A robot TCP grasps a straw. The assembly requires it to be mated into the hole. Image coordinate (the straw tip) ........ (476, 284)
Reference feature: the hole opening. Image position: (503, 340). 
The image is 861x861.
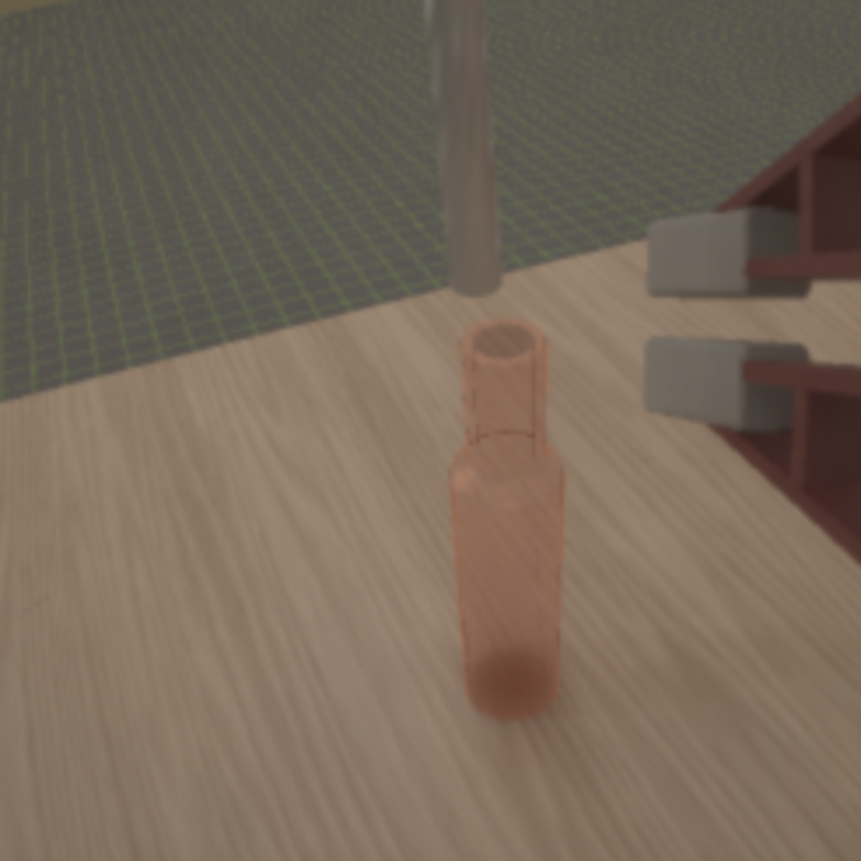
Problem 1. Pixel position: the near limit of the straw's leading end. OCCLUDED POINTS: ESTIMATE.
(476, 297)
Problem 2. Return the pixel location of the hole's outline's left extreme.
(472, 341)
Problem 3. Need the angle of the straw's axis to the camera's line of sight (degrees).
59°
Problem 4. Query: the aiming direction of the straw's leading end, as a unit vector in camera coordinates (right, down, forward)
[0.07, 0.83, 0.55]
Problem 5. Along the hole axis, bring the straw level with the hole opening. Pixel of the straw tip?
(479, 355)
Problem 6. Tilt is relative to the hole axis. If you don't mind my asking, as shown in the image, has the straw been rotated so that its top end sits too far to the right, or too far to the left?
Its top end sits 2° too far to the left.
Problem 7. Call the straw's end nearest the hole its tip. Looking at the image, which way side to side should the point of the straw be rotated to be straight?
Left
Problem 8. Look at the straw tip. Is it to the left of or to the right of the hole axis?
Left
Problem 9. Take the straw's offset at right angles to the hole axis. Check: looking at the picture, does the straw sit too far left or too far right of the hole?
Too far left
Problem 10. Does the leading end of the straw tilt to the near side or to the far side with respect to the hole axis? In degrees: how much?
Far side, 1°
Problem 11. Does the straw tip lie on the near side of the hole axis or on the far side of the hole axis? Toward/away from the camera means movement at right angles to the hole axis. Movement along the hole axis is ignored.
Near side
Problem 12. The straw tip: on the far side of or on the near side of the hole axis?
Near side
